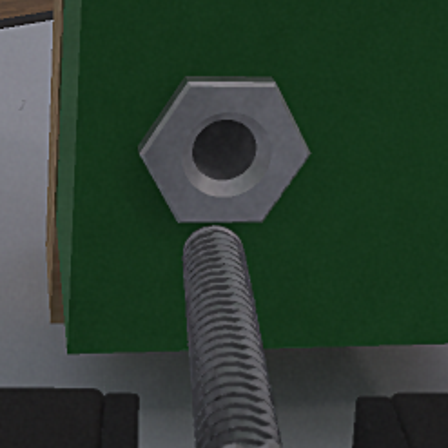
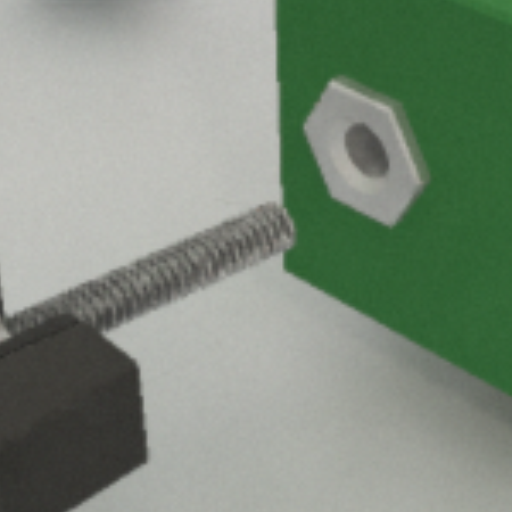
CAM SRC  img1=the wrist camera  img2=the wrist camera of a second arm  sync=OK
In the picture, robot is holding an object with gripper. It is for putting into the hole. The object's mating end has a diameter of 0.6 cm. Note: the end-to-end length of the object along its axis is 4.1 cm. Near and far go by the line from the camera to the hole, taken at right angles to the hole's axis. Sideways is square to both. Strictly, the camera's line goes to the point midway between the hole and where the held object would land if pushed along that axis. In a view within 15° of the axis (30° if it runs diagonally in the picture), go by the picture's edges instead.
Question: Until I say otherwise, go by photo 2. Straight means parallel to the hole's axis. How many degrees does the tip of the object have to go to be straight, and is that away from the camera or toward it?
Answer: 5°, away from the camera
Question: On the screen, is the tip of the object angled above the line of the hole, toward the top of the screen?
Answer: No
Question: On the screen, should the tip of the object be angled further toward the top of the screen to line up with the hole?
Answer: Yes
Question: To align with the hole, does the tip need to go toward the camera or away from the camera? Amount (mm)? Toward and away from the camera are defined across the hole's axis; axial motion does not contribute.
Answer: 6.1 mm toward
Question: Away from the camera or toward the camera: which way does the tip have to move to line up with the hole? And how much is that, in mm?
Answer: 6.1 mm toward
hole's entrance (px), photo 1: [227, 155]
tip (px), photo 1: [213, 252]
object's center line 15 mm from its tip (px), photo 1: [224, 341]
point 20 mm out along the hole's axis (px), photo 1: [275, 249]
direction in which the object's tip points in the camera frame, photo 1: [-0.01, -0.25, 0.97]
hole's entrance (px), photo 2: [358, 155]
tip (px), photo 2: [280, 224]
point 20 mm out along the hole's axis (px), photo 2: [229, 230]
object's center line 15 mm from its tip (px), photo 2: [169, 274]
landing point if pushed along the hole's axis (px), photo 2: [340, 189]
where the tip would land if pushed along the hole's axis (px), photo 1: [195, 206]
